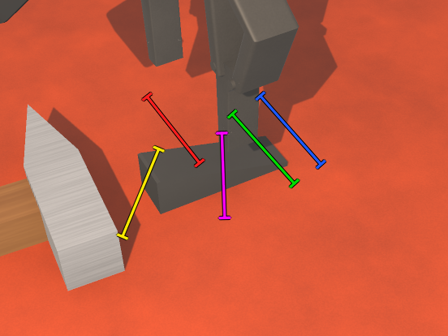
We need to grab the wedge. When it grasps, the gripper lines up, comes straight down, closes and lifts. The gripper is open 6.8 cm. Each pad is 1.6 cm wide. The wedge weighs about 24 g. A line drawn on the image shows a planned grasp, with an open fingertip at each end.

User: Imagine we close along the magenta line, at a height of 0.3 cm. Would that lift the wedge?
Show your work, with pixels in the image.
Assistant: Open fingertips: (221, 133) and (224, 217)
Way in: clear.
The fingers overlap it by 1.3 cm from their tips.
Width at the pads: 3.2 cm
Once gripped, the pads press on it head-on.
Weight: about 24 g
Center of mass: (198, 170), 1.4 cm horizontally from the middle of where it's gripped
The pads can hold that.
Answer: Yes.
